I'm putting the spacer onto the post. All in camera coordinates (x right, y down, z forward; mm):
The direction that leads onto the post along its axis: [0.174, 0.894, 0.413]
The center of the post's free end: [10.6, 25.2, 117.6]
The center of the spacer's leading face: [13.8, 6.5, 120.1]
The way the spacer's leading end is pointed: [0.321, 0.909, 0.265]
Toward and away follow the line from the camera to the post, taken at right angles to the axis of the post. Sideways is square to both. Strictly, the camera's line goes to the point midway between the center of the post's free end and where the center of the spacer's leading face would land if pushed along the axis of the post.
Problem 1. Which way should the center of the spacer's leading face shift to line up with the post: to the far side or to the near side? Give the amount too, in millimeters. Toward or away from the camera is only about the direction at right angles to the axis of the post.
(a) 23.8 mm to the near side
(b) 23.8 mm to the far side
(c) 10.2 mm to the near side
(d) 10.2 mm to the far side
c
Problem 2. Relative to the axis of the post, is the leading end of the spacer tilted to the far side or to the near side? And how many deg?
8° to the near side
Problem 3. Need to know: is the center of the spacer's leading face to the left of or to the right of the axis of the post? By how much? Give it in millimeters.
5.9 mm right
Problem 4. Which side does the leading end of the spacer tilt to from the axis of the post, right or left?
Right
